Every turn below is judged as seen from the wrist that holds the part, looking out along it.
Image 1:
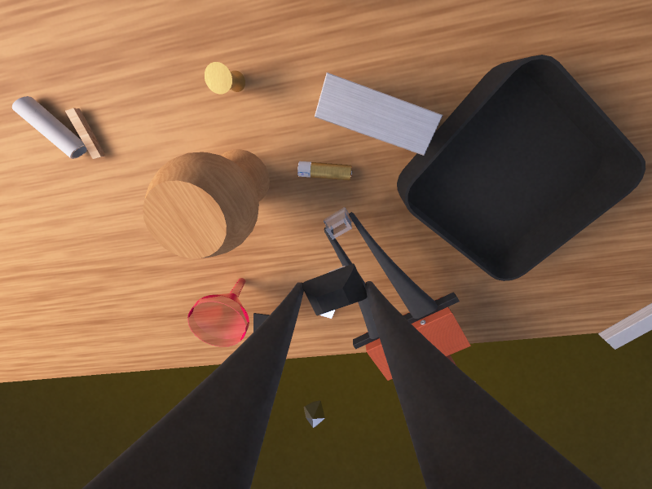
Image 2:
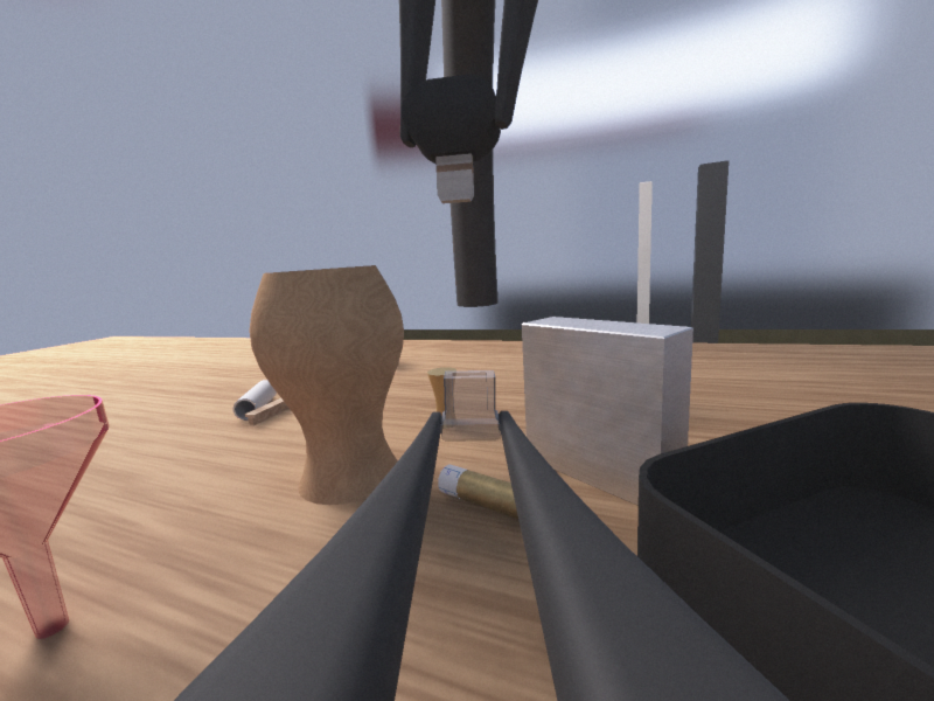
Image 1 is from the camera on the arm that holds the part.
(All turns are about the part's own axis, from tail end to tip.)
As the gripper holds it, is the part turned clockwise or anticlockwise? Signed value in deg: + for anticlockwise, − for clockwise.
23
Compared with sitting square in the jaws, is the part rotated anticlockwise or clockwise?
Anticlockwise
